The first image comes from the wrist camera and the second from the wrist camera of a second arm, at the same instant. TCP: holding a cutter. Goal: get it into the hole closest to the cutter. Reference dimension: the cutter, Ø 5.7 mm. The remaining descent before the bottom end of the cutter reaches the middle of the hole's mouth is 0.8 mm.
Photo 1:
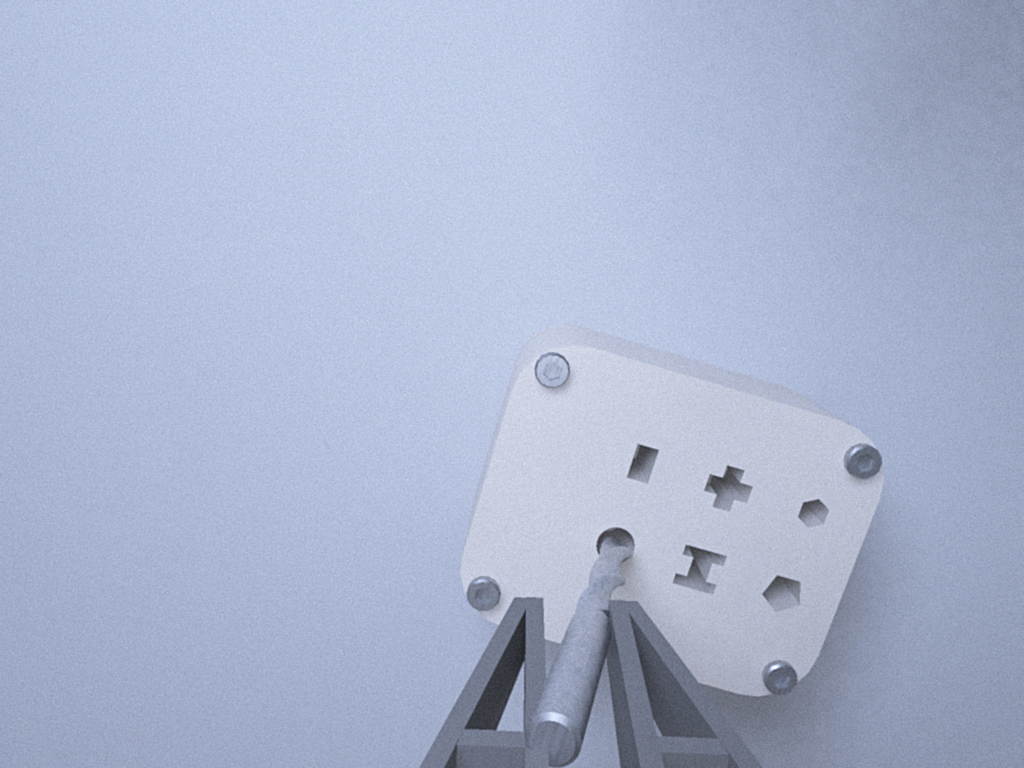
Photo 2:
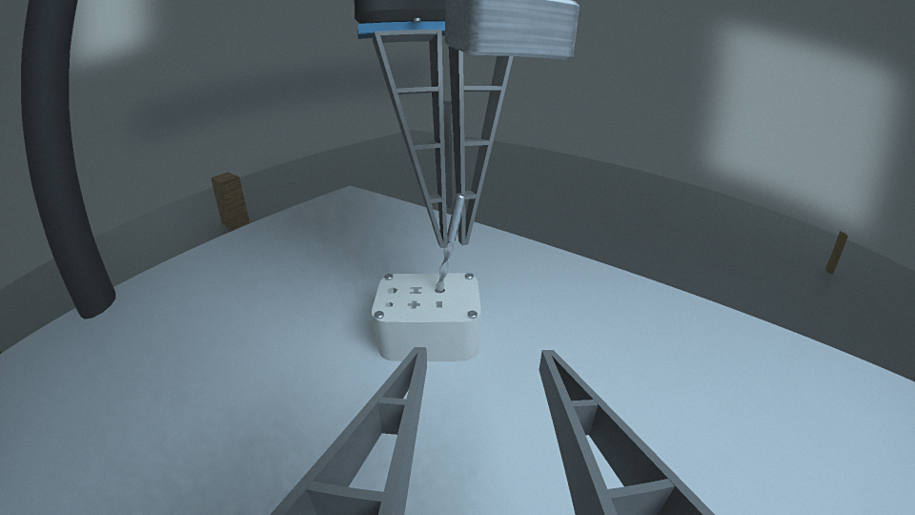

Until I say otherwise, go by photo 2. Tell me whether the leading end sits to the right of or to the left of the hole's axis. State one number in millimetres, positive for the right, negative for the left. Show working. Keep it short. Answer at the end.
Leading end at [439, 289], hole at [439, 290]
Gap along the axis ≈ 0.8 mm
Pushed straight in, it lands at [439, 290]
Its miss has a component of 0.6 px to the left
Scale that way ≈ 1.55 px/mm
Offset = 0.6 / 1.55 = 0.4 mm
=> -0.4
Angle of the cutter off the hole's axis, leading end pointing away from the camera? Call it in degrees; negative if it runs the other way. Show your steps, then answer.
If it were straight, the cutter would be seen about 56° from end-on
It's seen about 55° from end-on
Its rear end leans 56 - 55 = 1° nearer to the camera, so its leading end points further from the camera
=> 1
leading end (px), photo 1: [618, 547]
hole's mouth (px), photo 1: [615, 545]
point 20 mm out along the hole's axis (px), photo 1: [629, 594]
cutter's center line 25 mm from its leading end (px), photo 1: [601, 597]
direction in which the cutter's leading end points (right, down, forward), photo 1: [0.22, -0.10, 0.97]
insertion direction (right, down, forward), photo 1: [0.02, -0.18, 0.98]
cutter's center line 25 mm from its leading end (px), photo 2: [446, 256]
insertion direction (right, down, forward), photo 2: [0.00, 0.87, 0.49]
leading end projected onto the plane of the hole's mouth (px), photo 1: [617, 546]
